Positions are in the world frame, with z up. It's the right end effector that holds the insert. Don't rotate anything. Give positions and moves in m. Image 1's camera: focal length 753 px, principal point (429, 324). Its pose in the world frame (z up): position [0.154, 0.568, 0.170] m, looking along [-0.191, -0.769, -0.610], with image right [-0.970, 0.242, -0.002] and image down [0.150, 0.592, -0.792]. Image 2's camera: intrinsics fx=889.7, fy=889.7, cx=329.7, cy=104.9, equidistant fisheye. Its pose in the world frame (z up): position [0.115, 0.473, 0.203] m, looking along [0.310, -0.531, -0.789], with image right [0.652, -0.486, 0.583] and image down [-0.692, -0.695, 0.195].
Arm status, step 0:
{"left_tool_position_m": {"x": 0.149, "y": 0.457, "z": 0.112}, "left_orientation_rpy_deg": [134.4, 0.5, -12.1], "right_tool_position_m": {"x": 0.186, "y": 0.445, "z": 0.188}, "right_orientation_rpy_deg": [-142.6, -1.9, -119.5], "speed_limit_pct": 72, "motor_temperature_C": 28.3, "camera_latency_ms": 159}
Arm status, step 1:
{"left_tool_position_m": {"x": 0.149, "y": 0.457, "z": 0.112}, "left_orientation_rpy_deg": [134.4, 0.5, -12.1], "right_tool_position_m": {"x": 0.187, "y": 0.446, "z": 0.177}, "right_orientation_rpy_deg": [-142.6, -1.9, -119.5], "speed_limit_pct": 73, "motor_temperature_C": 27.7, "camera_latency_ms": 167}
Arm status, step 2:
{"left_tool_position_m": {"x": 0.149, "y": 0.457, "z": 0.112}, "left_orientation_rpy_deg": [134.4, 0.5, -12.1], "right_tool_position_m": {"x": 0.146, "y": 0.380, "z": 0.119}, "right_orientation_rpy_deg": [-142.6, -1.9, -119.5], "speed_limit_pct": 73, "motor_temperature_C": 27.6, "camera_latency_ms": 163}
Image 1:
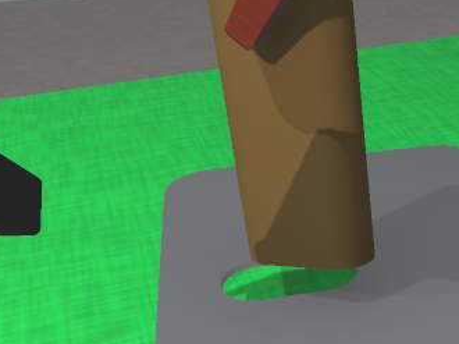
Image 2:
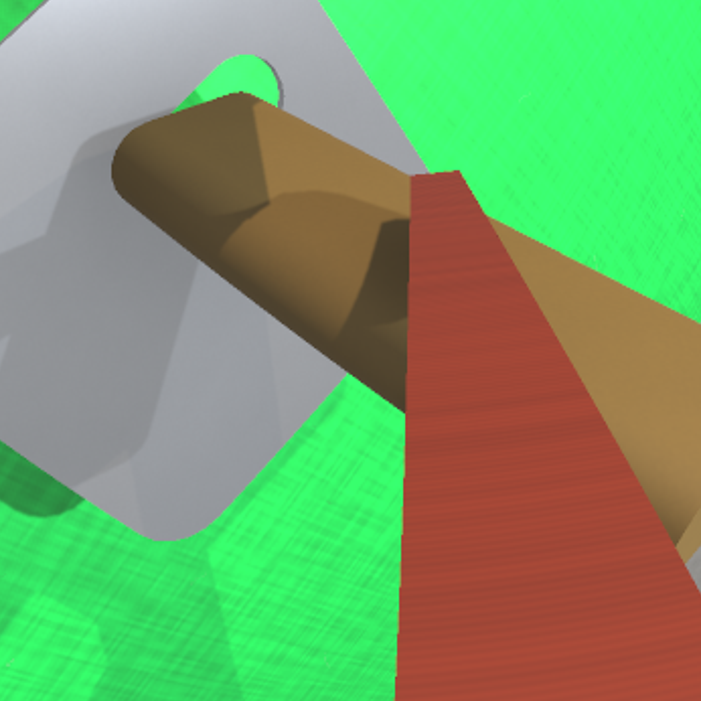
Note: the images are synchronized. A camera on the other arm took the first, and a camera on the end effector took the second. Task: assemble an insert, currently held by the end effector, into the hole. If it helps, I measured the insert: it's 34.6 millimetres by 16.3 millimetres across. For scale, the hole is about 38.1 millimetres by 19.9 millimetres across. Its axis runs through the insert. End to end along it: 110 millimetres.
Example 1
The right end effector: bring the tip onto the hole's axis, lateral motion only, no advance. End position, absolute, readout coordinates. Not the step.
{"x": 0.152, "y": 0.373, "z": 0.119}
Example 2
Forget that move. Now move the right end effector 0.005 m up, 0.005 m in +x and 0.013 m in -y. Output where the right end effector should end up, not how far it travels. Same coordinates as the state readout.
{"x": 0.151, "y": 0.367, "z": 0.124}
